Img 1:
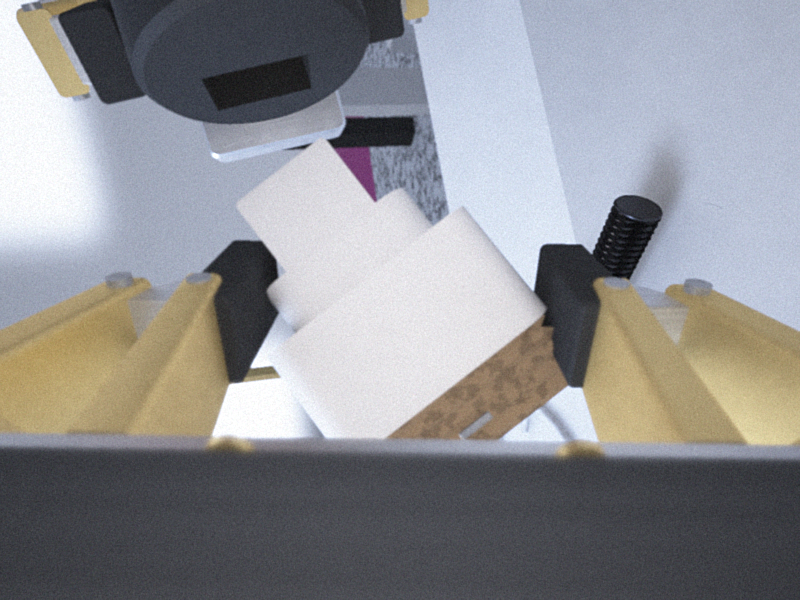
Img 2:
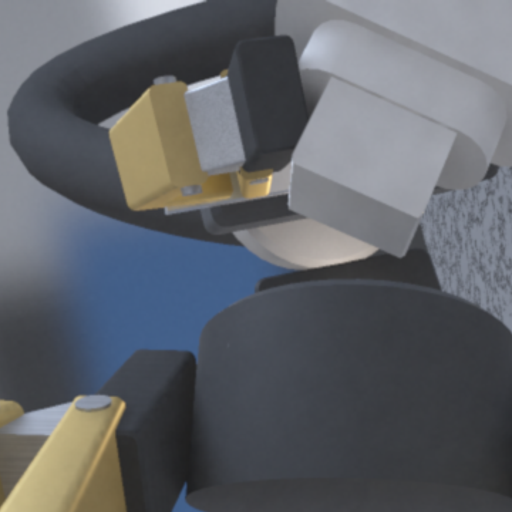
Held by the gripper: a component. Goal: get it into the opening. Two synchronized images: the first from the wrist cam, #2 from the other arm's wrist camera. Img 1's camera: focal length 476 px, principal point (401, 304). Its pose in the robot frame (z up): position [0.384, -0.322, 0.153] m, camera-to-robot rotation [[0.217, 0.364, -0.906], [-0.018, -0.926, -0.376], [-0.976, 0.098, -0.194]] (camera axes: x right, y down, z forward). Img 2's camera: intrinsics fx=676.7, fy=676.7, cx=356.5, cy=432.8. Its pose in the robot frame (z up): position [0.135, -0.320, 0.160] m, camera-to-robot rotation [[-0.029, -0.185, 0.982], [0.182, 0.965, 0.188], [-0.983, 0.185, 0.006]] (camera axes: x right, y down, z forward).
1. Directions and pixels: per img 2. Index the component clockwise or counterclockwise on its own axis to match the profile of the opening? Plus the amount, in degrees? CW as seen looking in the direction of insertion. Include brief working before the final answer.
Across its tip, its midline runs from (290, 187) to (408, 239)
Matched to the opening, that would run from (290, 192) to (409, 234)
So it's rolled about 8° counterclockwise
=> Clockwise, 8°
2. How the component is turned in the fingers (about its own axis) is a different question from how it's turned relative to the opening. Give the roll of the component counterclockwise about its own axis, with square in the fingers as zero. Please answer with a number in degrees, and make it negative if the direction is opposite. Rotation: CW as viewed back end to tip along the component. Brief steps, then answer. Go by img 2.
Across its tip, its midline runs from (290, 187) to (408, 239)
Square in the fingers, that would run from (290, 186) to (408, 239)
So it's rolled about 1° clockwise
=> -1
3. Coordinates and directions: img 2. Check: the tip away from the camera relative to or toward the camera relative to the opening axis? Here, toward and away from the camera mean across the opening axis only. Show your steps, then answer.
Tip at (349, 213), opening at (351, 335)
Gap along the axis ≈ 26.0 mm
Pushed straight in, it lands at (345, 344)
Its miss has a component of 10.0 px away from the camera
Scale that way ≈ 2.27 px/mm
Offset = 10.0 / 2.27 = 4.4 mm
=> Away
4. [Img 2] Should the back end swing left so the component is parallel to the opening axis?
Yes
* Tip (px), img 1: (286, 178)
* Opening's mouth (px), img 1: (260, 83)
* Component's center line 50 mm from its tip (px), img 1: (415, 345)
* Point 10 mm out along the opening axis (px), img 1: (272, 122)
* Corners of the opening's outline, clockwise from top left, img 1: (200, 78), (308, 54), (311, 88), (218, 110)
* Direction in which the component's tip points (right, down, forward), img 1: [-0.61, -0.79, 0.00]
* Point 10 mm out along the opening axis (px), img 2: (353, 281)
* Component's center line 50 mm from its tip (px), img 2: (439, 15)
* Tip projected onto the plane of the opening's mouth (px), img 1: (253, 75)
